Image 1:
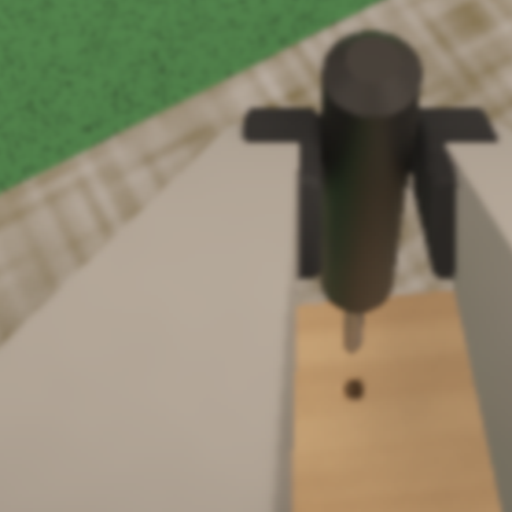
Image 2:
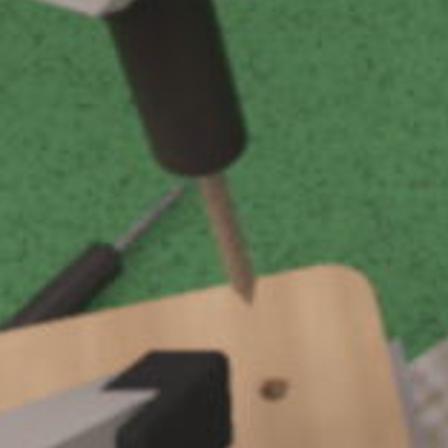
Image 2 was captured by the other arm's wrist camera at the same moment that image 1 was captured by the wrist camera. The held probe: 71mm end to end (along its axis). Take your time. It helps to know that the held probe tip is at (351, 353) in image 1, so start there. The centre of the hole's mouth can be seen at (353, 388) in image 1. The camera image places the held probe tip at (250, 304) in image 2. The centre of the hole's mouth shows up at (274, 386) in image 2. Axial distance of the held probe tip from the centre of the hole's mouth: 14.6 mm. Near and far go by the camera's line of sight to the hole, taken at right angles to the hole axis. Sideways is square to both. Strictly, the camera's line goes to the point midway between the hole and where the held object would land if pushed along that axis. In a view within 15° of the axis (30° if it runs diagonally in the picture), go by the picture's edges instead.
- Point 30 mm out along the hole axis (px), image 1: (349, 309)
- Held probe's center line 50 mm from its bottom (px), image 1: (364, 177)
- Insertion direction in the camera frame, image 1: [0.04, 0.56, 0.83]
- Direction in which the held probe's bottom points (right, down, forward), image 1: [0.00, 0.56, 0.83]
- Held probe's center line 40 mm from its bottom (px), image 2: (162, 17)
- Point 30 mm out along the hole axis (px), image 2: (221, 206)
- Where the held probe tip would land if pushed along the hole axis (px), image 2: (274, 385)
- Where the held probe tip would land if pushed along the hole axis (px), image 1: (352, 388)

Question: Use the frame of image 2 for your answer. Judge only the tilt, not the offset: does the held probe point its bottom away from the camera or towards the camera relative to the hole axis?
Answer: Away
